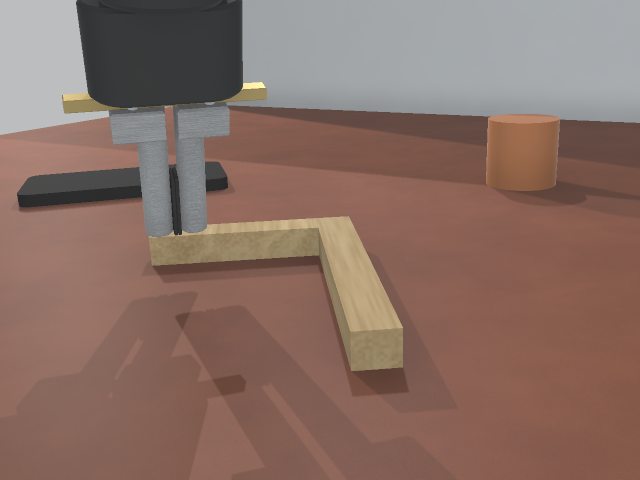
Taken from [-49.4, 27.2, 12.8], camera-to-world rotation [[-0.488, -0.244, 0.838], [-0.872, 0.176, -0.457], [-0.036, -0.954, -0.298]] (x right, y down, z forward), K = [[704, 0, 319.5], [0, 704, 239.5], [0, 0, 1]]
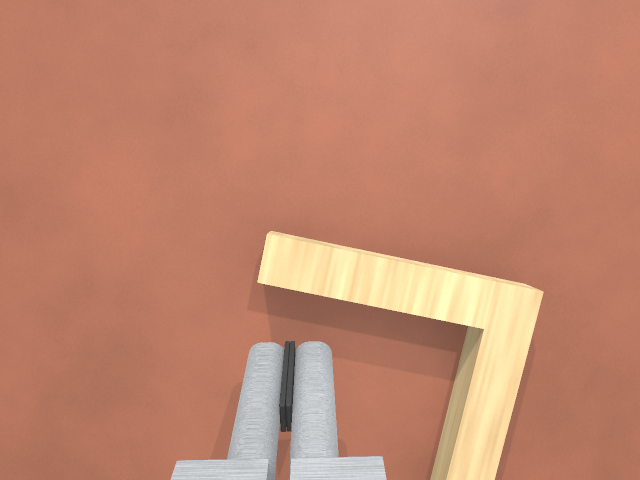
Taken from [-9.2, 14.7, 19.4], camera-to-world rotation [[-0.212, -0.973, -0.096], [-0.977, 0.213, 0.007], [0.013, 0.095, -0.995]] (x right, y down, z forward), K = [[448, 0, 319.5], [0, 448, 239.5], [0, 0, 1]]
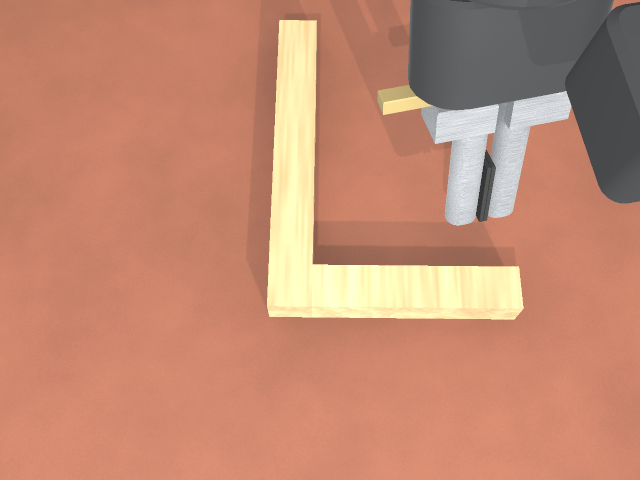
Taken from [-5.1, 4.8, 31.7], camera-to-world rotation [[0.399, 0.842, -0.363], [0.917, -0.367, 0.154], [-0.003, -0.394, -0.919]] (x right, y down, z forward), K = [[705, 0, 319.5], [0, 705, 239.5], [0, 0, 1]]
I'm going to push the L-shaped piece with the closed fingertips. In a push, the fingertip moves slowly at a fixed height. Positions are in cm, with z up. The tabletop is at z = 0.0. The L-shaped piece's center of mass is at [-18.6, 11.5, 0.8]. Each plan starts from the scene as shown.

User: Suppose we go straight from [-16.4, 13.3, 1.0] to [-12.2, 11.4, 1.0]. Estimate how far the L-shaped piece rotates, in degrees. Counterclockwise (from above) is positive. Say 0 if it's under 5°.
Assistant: -6

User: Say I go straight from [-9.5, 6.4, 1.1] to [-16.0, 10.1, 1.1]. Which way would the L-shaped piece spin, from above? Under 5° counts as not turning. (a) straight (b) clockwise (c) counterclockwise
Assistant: a

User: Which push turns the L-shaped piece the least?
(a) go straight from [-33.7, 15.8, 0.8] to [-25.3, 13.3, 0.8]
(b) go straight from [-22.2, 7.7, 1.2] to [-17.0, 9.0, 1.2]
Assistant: (a)

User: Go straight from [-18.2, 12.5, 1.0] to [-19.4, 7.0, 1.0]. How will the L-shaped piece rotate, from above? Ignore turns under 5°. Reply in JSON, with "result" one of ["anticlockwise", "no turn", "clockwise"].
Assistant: {"result": "no turn"}

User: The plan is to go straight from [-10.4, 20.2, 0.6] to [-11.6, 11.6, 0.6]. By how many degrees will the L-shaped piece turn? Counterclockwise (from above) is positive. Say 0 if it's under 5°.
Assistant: -26

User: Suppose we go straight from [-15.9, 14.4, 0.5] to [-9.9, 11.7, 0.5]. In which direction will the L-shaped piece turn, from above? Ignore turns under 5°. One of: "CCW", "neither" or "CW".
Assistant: CW

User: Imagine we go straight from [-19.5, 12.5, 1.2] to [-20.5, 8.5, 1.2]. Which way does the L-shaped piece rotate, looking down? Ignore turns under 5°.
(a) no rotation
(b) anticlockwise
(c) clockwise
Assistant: b

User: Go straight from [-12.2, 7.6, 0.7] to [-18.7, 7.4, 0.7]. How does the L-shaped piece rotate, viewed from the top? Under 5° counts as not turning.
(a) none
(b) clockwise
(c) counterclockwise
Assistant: b
